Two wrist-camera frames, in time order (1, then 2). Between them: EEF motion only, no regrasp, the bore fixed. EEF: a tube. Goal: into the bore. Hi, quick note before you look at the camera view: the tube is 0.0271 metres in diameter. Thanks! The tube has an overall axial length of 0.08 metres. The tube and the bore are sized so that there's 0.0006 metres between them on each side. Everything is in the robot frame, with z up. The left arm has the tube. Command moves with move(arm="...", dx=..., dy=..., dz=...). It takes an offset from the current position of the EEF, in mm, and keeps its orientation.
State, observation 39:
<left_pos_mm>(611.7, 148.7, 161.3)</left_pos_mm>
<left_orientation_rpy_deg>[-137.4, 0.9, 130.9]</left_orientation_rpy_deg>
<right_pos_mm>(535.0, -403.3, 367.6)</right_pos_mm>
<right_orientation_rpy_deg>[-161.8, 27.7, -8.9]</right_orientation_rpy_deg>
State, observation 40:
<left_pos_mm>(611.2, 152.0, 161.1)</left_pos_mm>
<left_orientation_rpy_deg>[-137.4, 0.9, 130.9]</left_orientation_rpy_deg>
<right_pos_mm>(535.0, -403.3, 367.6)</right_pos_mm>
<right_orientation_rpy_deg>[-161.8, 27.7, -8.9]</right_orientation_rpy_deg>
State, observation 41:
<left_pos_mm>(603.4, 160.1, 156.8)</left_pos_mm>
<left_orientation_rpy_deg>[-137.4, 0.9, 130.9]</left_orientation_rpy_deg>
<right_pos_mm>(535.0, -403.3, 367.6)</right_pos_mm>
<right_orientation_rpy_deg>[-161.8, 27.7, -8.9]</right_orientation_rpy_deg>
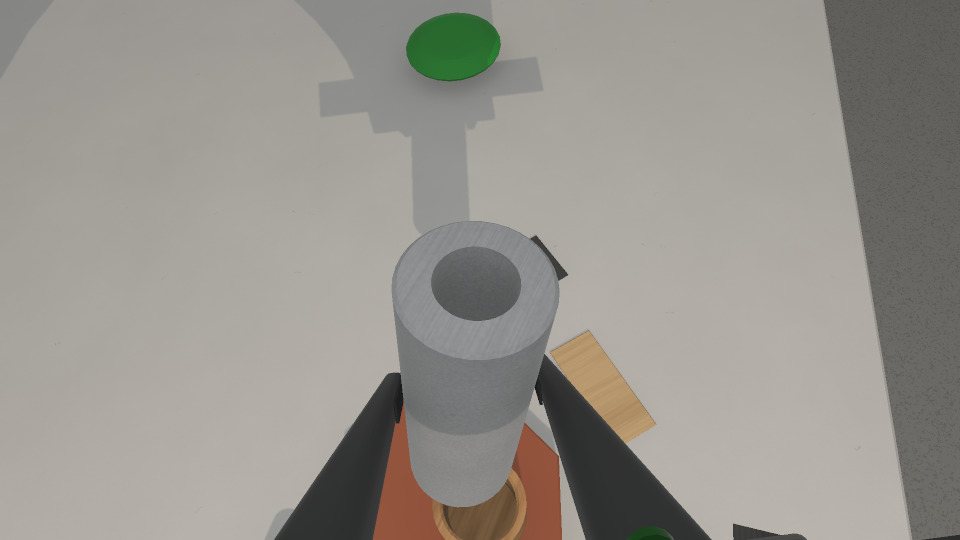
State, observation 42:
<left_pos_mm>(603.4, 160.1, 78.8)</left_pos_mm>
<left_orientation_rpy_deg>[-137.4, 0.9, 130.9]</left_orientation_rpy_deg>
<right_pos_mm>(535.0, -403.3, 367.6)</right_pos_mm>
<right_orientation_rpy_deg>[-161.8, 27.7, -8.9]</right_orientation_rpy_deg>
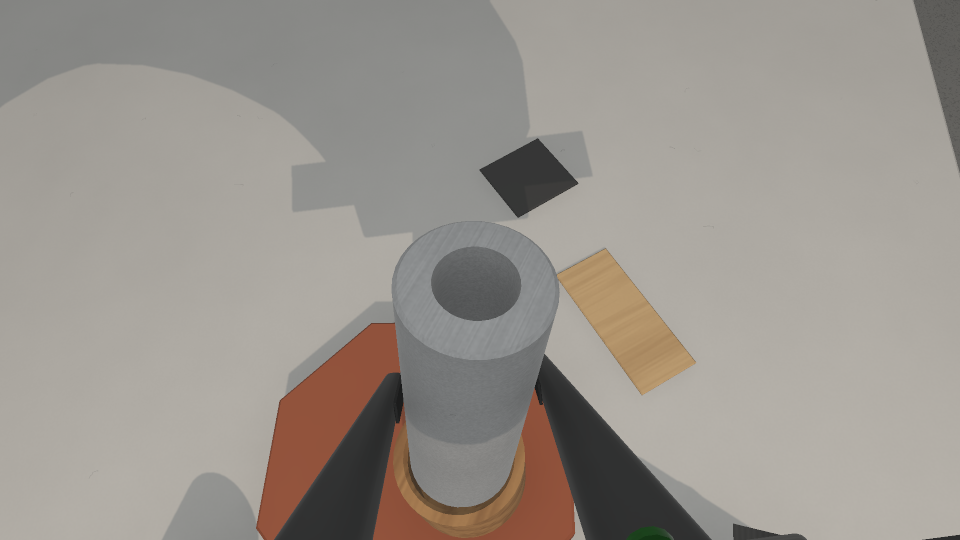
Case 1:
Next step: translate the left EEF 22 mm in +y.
move(arm="left", dx=0.0, dy=22.0, dz=0.0)
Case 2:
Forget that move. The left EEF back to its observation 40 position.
move(arm="left", dx=7.8, dy=-8.1, dz=82.3)
